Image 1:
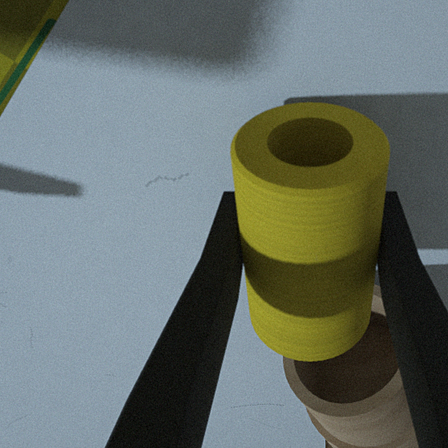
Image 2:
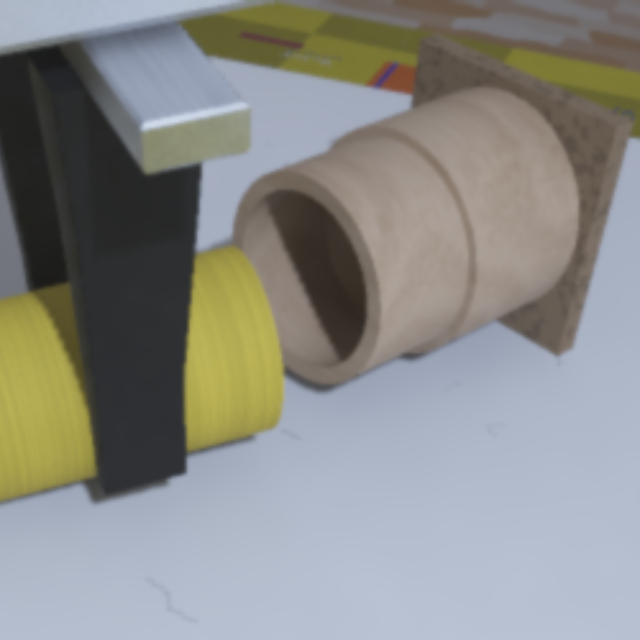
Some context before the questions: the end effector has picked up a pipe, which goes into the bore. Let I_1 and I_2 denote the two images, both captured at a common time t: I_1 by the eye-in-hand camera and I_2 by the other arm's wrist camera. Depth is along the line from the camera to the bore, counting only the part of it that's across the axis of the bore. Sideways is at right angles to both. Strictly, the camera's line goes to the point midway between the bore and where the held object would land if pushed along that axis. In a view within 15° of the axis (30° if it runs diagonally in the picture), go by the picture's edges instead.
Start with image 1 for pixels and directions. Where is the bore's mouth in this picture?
x=347, y=343

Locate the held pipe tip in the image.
x=310, y=305

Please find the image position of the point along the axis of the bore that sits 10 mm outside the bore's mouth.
x=337, y=326

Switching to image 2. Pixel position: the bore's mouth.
x=302, y=280

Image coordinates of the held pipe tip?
x=248, y=339

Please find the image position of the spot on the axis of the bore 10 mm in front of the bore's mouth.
x=263, y=297

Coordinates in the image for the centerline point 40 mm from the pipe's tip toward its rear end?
x=35, y=392

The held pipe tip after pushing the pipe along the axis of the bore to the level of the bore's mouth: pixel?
x=320, y=307

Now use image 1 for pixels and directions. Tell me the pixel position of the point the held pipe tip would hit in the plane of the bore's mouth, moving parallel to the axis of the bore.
x=330, y=336

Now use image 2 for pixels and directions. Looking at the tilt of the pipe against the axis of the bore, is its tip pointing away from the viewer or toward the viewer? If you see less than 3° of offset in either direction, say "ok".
Toward

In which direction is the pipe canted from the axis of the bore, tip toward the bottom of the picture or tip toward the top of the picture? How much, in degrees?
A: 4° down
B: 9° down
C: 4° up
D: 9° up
B

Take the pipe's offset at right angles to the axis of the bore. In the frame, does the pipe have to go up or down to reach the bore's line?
It has to go up in the frame.

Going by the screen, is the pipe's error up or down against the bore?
The error is down on the screen.

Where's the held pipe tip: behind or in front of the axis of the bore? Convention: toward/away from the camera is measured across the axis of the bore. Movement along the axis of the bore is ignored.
In front
